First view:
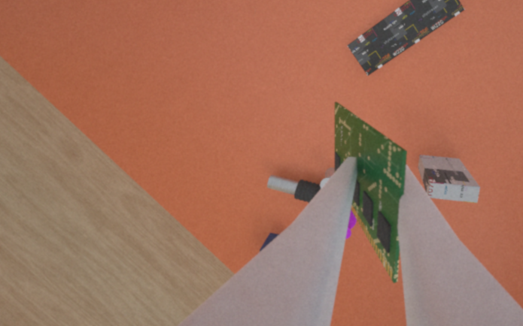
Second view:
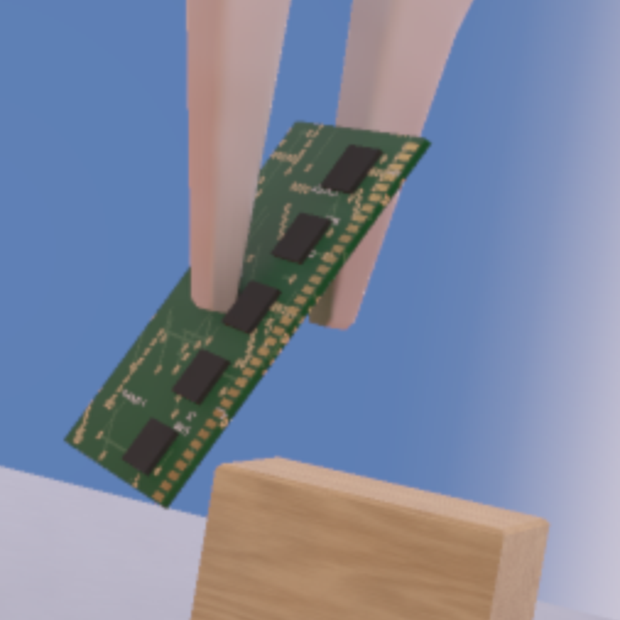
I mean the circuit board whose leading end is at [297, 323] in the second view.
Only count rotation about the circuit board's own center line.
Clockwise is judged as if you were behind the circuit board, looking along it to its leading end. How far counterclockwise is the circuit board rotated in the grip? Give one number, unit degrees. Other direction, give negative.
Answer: 28

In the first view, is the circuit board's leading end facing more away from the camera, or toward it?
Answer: Away
